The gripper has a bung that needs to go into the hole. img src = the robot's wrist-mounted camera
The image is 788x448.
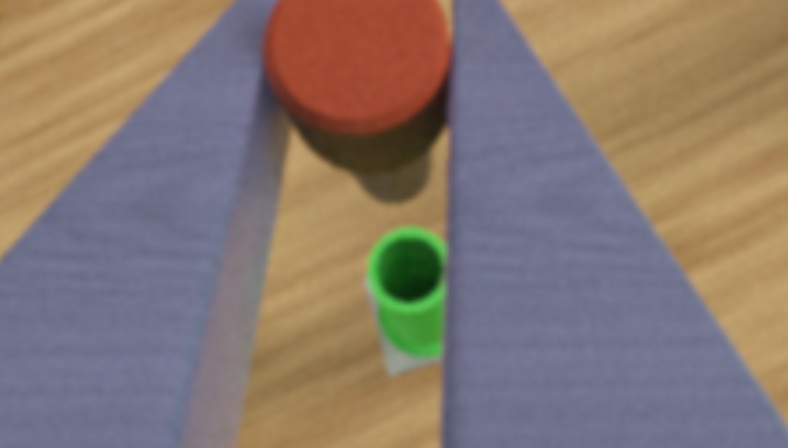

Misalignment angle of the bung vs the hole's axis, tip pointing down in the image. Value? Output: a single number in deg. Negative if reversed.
0

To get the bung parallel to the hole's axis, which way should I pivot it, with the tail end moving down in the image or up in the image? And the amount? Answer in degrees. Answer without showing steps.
0°

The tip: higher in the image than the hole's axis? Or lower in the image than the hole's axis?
Lower

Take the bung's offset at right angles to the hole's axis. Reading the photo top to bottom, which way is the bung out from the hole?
Toward the bottom

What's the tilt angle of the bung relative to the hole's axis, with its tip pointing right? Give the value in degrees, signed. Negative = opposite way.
0

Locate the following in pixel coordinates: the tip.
(394, 167)

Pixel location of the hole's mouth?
(409, 269)

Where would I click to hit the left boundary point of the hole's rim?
(375, 269)

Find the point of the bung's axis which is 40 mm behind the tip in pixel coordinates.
(362, 62)

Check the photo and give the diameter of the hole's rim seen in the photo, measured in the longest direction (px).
69 px

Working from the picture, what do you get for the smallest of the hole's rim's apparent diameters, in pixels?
68 px

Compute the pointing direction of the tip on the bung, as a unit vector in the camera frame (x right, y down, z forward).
[0.02, 0.32, 0.95]

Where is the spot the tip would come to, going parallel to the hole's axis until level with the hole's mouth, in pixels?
(430, 288)

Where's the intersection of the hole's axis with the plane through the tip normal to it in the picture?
(363, 141)

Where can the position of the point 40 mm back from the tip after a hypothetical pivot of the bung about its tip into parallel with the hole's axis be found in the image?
(362, 62)
